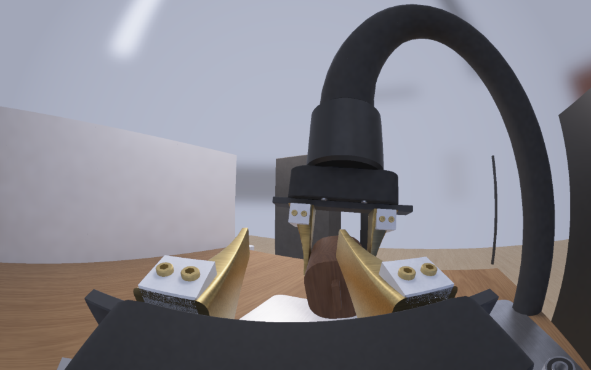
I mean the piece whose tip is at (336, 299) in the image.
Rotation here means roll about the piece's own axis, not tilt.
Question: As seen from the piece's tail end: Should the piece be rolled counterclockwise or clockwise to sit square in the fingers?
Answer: counterclockwise

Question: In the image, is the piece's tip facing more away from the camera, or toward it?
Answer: toward

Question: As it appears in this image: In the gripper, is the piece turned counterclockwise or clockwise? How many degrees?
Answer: counterclockwise, 11 degrees
